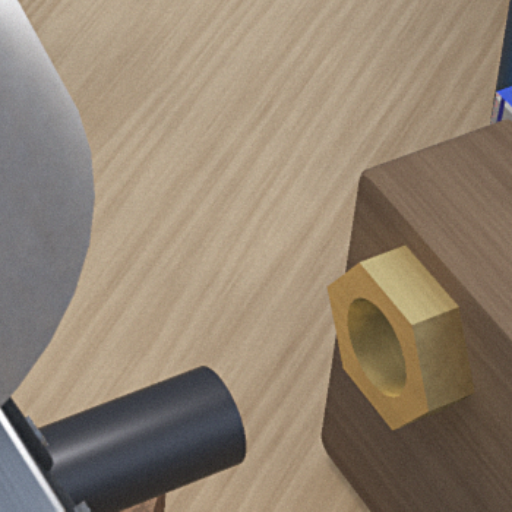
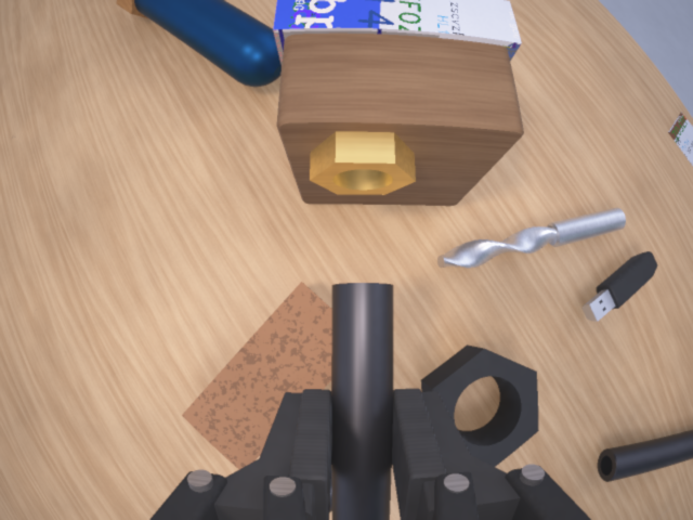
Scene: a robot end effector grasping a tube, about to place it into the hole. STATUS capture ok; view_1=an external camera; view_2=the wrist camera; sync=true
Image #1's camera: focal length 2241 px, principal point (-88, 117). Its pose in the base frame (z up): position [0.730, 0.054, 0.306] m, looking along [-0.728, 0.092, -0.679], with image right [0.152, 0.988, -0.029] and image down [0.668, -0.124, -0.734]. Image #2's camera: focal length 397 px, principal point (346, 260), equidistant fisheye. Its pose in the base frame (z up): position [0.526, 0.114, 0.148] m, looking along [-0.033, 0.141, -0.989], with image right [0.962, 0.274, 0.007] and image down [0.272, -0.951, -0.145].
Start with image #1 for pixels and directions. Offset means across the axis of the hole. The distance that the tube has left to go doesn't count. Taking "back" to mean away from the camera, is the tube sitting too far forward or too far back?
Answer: too far back

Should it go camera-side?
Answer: Yes.

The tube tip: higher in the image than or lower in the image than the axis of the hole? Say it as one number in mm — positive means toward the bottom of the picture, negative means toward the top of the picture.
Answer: +0.9

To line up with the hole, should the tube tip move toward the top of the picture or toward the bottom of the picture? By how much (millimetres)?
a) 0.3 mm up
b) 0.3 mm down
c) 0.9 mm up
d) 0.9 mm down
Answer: c

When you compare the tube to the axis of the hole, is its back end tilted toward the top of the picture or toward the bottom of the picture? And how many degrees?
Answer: 0°
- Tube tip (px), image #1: (219, 415)
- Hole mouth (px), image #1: (376, 347)
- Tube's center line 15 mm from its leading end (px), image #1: (128, 450)
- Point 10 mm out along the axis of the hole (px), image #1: (318, 369)
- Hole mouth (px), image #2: (362, 180)
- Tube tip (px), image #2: (362, 285)
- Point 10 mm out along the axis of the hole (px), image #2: (363, 218)
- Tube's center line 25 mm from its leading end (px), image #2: (362, 386)
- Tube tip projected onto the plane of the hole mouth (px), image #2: (362, 182)
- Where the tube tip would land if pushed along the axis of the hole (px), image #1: (374, 354)

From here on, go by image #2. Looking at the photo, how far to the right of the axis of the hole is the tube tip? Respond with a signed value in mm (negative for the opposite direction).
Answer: -0.1

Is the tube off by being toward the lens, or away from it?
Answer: Away from the lens, 1.7 mm.

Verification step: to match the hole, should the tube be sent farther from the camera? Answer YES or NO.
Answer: NO
